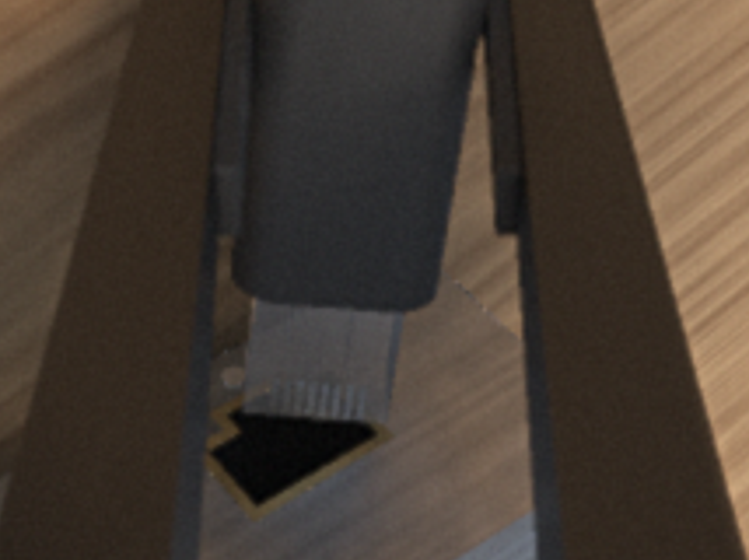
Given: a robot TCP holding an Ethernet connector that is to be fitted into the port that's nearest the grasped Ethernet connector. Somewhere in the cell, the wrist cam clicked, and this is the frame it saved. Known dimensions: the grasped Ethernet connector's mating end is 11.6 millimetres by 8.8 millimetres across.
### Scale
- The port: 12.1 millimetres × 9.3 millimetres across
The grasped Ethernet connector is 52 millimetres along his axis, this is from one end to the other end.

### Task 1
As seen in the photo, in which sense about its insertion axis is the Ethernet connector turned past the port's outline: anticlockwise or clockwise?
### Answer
clockwise
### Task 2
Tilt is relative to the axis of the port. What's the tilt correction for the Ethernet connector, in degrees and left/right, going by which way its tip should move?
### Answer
6.5° right
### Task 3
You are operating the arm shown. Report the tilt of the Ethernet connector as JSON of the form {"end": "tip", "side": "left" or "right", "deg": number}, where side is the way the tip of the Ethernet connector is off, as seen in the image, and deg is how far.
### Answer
{"end": "tip", "side": "left", "deg": 6.5}
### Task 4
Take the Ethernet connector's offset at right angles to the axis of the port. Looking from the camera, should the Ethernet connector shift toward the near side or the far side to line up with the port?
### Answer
Near side
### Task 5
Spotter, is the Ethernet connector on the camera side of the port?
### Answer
No
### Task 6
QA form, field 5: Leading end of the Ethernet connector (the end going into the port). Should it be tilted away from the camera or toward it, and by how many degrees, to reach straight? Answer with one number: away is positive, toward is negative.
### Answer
5.2°
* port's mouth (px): (293, 443)
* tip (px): (315, 390)
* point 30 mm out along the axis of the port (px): (284, 174)
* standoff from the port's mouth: 2.2 mm
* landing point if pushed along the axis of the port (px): (316, 408)
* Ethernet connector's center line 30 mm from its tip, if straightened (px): (309, 118)
